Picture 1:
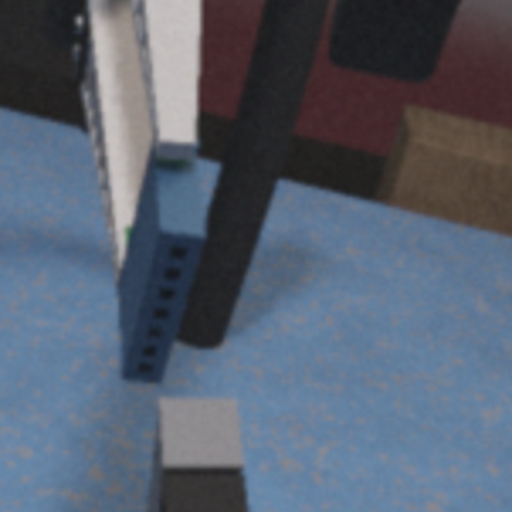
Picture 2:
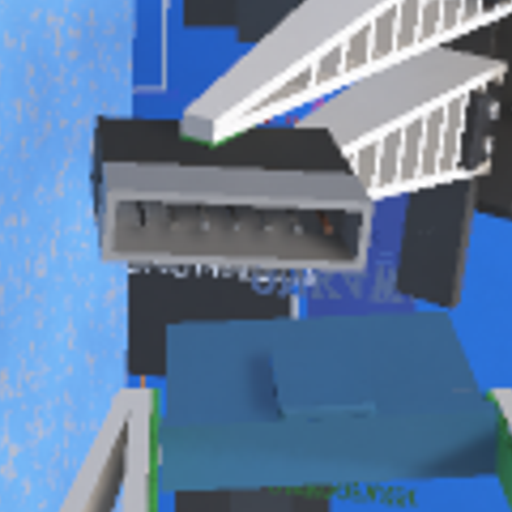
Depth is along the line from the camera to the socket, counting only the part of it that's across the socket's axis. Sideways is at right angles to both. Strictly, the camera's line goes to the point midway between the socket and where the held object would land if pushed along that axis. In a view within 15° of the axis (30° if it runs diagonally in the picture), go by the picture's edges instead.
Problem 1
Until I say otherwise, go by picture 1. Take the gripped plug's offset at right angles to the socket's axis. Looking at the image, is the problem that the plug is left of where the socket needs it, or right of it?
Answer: It's left of it.

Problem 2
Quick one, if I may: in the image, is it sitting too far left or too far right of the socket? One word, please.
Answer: left

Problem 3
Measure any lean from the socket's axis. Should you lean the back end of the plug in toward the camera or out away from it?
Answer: toward

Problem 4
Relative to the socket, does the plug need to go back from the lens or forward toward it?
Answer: Back from the lens, 5 mm.
